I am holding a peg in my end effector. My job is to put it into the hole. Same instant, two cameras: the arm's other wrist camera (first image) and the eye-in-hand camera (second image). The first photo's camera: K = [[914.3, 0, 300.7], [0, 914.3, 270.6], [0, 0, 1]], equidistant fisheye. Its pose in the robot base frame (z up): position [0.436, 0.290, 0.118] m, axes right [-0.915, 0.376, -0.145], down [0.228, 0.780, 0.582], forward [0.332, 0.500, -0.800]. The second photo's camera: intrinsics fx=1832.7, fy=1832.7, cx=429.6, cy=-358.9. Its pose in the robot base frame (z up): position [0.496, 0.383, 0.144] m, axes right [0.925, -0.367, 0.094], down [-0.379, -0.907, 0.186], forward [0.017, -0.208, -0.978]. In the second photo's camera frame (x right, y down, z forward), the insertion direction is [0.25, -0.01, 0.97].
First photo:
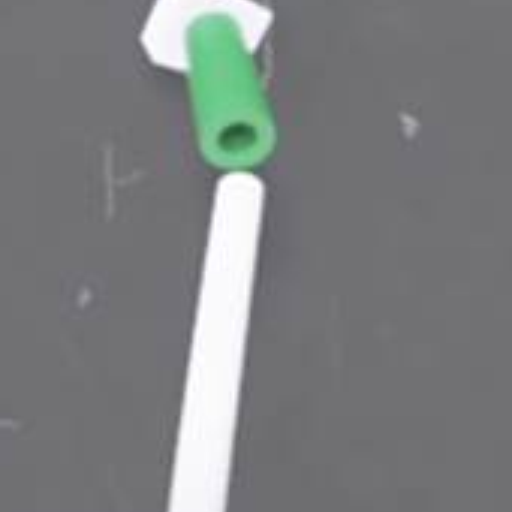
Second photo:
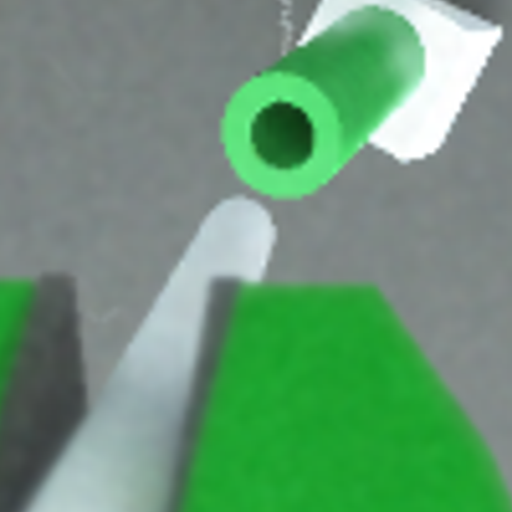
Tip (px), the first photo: (241, 186)
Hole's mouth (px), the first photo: (237, 139)
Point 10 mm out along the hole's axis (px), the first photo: (251, 194)
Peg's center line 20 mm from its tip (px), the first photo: (218, 352)
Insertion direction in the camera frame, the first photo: [-0.20, -0.71, 0.68]
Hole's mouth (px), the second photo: (281, 135)
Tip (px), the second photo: (238, 233)
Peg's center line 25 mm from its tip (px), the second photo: (202, 311)
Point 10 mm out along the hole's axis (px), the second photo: (231, 176)
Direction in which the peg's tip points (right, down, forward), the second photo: [-0.03, 0.16, 0.99]
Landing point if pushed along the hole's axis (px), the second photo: (297, 179)
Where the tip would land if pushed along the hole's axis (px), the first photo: (225, 120)

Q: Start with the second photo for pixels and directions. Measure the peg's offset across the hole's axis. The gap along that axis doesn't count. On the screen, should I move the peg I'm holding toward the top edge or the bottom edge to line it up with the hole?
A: top

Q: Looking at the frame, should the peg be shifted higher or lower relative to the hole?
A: Higher

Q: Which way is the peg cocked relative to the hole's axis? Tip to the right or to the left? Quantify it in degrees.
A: Left, 15.8°

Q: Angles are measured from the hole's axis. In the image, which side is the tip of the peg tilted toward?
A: Left

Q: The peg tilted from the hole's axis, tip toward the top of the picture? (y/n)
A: No

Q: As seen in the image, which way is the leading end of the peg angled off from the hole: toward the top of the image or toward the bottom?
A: bottom
